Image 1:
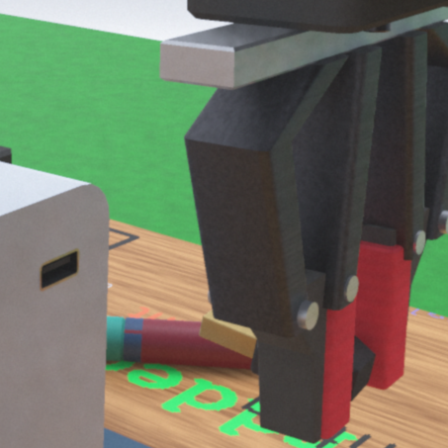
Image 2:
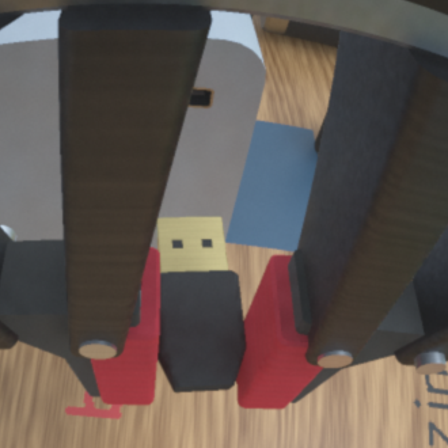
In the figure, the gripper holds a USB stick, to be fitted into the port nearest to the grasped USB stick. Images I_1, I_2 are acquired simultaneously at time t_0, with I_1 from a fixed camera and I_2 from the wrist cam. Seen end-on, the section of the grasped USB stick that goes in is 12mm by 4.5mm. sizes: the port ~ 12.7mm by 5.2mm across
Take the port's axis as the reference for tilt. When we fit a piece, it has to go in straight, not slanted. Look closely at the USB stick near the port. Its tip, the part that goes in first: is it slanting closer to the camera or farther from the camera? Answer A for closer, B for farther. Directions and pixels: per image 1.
A
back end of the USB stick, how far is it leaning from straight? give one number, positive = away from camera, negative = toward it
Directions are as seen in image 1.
+8°
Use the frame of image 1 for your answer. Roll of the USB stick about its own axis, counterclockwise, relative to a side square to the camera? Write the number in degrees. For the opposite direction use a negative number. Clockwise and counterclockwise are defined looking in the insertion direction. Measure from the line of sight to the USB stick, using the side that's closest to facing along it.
29
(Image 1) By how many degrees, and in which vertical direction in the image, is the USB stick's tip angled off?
6° up
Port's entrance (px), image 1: [59, 269]
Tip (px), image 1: [213, 315]
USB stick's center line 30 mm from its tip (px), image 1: [355, 374]
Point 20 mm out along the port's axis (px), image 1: [135, 292]
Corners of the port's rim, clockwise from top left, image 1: [41, 266], [77, 250], [77, 272], [40, 289]
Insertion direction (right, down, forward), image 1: [-0.80, -0.18, 0.57]
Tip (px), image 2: [188, 221]
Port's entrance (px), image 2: [183, 96]
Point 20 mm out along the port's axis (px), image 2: [185, 152]
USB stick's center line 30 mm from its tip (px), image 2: [202, 379]
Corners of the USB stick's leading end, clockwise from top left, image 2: [156, 217], [221, 215], [218, 226], [155, 228]
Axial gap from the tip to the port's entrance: 38.7 mm
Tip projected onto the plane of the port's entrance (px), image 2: [183, 97]
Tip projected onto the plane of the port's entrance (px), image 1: [59, 269]
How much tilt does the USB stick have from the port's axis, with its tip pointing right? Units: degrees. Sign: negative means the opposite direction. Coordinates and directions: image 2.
-4
